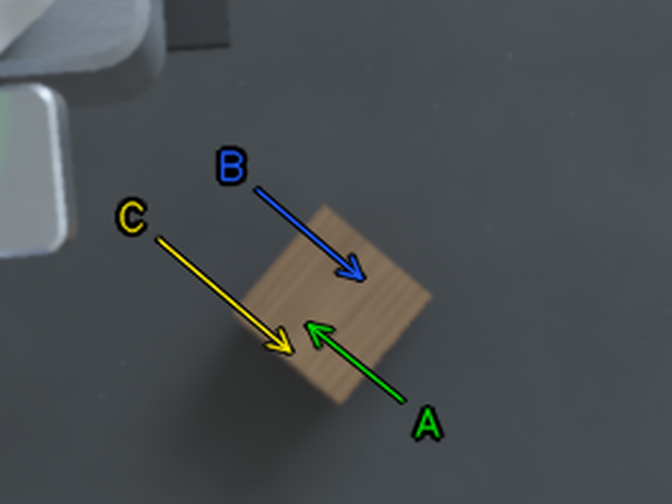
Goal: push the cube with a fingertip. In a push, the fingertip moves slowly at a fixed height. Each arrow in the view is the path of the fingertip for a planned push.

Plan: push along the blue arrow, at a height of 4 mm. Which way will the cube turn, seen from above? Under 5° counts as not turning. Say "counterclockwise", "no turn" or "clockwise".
clockwise
